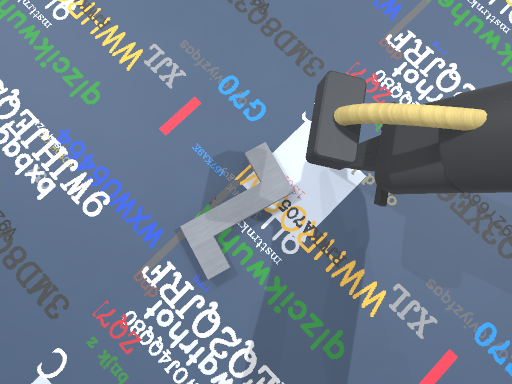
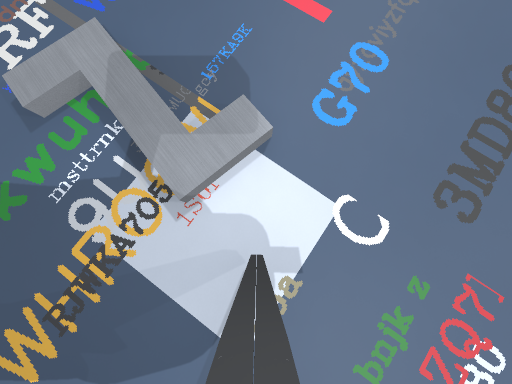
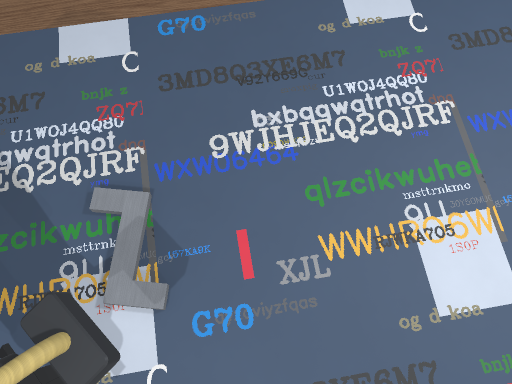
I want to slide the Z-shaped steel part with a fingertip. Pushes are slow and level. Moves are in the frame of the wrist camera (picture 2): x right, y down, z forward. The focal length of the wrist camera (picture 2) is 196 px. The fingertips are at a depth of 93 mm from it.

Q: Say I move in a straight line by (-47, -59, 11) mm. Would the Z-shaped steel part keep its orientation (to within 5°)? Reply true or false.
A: true

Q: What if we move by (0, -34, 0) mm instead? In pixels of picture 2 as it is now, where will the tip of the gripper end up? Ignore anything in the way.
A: (256, 188)

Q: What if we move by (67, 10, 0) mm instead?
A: (396, 280)

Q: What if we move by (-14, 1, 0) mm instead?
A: (227, 262)
